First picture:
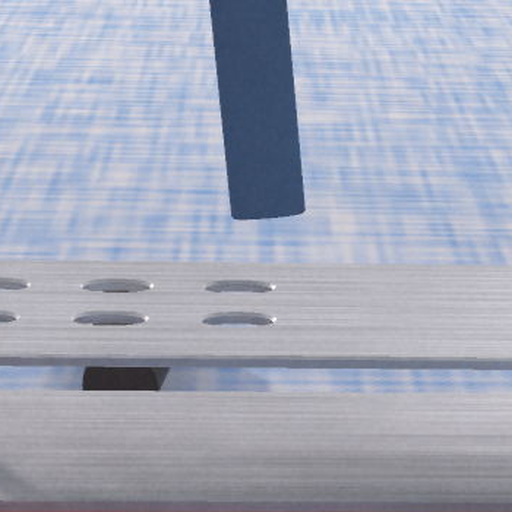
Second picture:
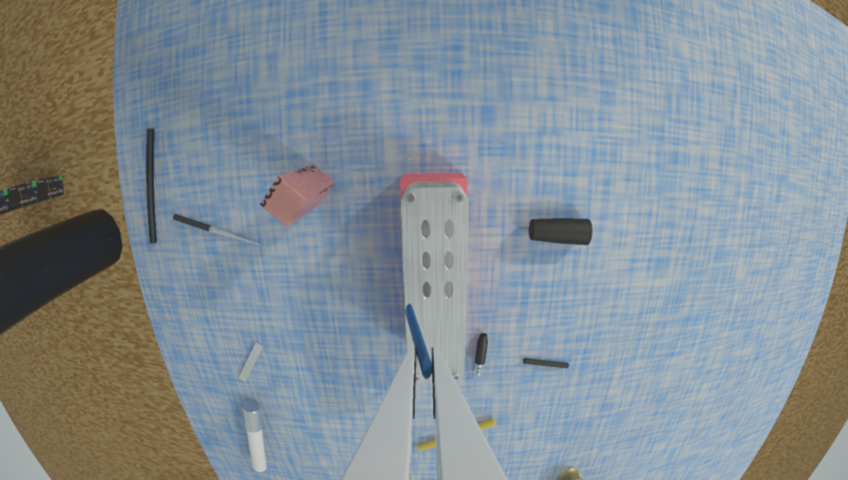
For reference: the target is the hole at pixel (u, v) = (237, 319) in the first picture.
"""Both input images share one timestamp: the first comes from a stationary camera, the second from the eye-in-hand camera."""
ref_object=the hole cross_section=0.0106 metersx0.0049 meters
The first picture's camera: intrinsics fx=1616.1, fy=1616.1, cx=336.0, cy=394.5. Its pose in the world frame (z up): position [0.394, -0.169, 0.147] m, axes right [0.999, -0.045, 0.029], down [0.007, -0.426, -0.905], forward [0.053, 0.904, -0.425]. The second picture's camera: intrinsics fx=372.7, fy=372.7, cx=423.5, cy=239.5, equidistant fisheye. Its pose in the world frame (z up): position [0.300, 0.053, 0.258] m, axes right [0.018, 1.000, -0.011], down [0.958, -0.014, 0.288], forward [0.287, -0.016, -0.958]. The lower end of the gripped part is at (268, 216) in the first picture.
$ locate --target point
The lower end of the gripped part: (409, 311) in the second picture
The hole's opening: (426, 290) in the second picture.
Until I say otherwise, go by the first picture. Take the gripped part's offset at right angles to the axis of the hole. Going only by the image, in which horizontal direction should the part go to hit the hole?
Leftward
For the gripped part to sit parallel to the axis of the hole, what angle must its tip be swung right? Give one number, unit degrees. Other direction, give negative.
-6
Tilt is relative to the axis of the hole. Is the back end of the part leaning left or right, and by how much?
Left, 6°
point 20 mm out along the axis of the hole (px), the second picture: (426, 305)
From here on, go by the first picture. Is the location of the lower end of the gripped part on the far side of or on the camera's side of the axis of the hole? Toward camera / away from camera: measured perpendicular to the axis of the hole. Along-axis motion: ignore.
camera's side
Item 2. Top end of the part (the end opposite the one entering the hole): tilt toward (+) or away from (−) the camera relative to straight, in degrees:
-9°
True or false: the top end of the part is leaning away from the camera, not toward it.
True
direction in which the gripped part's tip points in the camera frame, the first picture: [0.08, 0.96, 0.28]
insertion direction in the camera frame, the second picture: [0.01, -0.29, 0.96]
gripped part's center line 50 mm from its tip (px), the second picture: (422, 353)
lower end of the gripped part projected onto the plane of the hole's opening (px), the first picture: (267, 345)
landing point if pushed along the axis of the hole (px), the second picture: (410, 296)
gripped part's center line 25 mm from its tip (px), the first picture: (250, 29)
